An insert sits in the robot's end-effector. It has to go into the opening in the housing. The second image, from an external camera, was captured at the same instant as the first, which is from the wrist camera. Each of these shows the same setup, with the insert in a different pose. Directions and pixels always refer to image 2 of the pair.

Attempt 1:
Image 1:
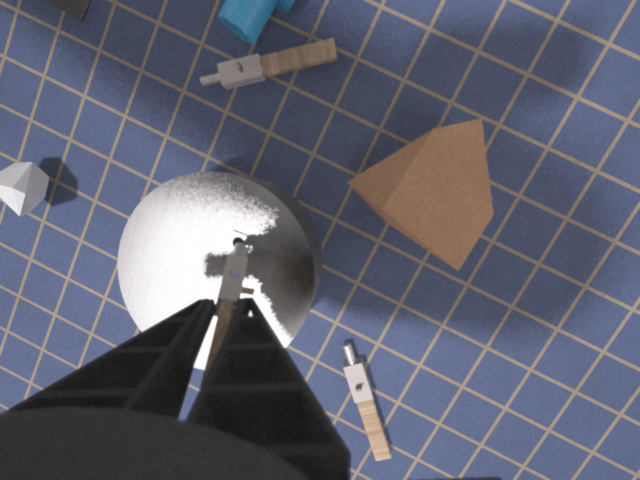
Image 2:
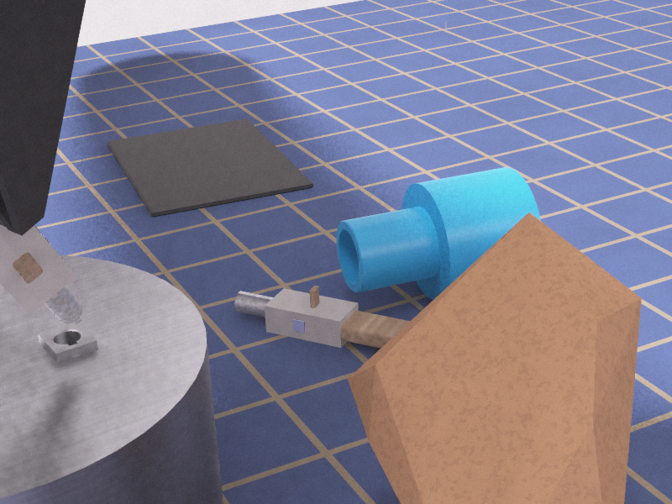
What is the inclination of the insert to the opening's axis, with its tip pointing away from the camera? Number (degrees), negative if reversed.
27
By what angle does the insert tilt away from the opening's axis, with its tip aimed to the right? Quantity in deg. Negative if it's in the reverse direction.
21
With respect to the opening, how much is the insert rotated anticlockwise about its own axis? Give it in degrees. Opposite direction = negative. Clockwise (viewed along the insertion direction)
0
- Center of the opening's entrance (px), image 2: [67, 336]
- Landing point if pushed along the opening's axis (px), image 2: [75, 342]

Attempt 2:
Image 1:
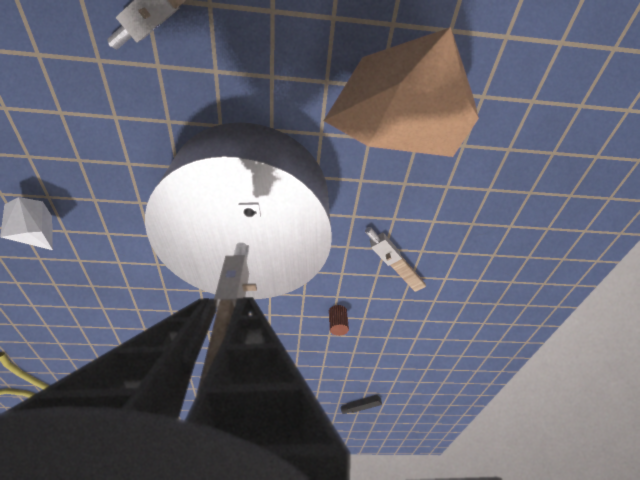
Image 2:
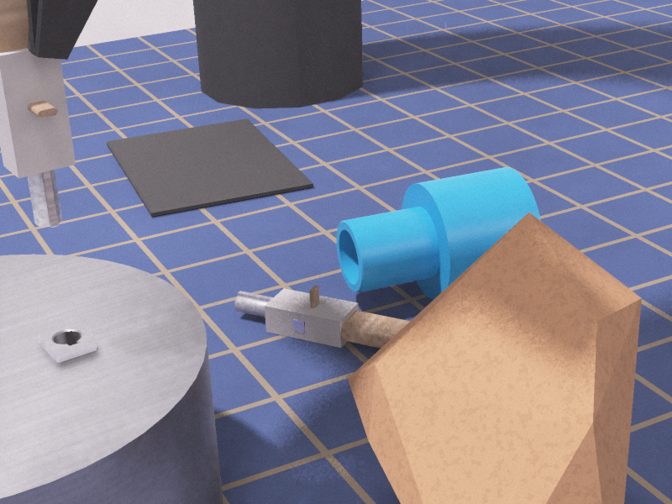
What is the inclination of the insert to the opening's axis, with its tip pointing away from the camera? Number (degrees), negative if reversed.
0
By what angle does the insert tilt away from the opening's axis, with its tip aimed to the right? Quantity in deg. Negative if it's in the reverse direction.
0
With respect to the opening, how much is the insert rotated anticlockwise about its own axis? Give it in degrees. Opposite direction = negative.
0
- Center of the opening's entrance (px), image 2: [67, 336]
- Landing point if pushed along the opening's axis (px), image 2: [67, 336]
